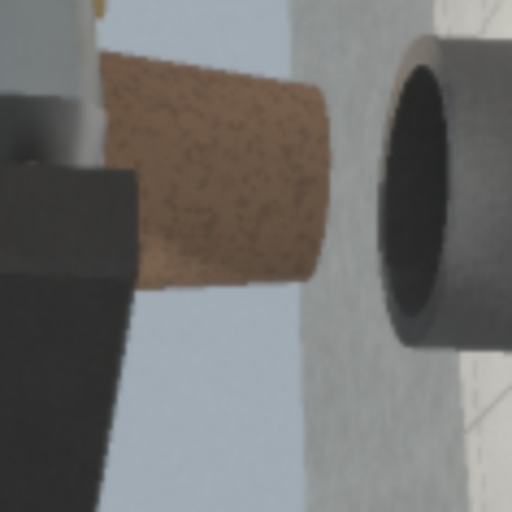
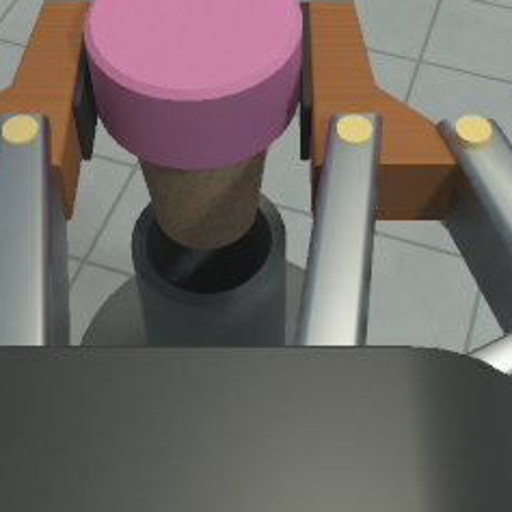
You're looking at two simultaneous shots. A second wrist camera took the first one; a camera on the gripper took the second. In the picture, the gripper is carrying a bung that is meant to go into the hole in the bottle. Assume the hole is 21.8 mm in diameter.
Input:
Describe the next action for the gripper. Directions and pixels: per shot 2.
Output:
It's lined up and straight, so push it straight in.
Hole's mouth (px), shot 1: (414, 191)
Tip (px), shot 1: (309, 183)
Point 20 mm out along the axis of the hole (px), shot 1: (182, 179)
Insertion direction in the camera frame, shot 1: [1.00, 0.05, 0.05]
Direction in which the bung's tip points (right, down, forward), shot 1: [1.00, 0.06, 0.06]
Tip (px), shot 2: (206, 206)
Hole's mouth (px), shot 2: (208, 238)
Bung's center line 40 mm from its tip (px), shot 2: (194, 33)
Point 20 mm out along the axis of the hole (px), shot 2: (202, 166)
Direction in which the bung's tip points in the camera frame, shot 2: [0.00, 0.70, 0.72]
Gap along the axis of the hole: 9.0 mm
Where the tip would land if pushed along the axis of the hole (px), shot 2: (209, 238)
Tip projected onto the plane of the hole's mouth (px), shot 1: (414, 189)

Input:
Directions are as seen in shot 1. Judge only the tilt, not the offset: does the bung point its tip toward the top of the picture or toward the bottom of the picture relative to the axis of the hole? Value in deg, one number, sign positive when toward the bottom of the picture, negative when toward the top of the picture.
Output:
0

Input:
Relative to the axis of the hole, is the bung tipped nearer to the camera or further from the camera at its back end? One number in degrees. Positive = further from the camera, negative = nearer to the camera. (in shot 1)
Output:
0
